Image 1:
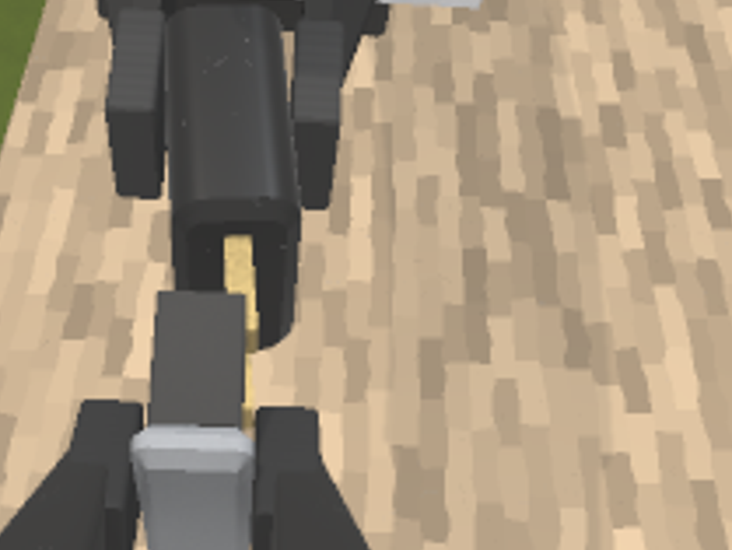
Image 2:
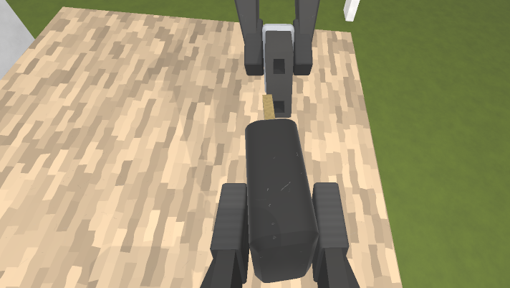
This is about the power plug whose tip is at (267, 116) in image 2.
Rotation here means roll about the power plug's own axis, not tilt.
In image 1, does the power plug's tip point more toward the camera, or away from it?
toward

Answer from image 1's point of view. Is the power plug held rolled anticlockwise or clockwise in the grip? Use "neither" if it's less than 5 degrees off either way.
neither
